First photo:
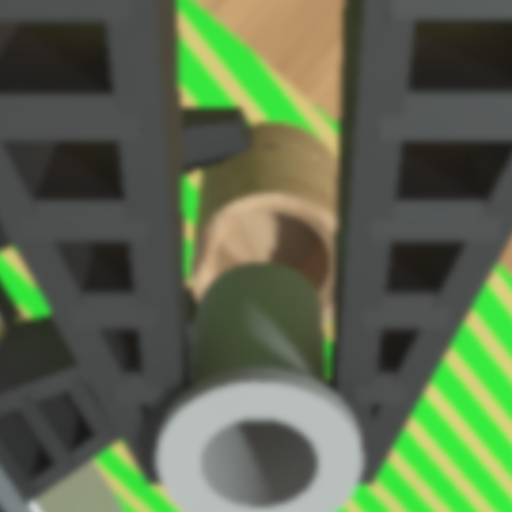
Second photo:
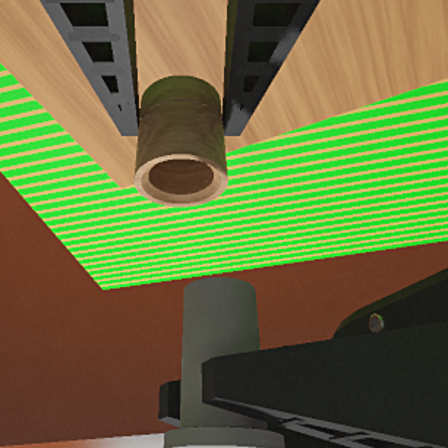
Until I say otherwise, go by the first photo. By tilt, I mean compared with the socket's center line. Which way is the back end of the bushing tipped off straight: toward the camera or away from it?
The back end is tipped away from the camera.

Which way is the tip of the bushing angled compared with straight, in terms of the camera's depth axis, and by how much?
Toward the camera, 2.5°

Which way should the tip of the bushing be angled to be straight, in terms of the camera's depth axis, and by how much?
Away from the camera, 2.5°

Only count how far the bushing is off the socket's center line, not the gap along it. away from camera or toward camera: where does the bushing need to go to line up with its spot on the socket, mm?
away from camera, 7.0 mm

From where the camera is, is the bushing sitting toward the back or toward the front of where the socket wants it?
front

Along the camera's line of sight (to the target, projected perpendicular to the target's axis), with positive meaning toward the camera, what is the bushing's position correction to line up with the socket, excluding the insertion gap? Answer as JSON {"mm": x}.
{"mm": -7.0}

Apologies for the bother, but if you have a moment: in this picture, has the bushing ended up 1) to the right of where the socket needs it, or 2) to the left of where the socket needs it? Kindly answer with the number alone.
2

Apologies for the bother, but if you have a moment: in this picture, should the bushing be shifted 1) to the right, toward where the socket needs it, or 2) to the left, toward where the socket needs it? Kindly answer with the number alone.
1
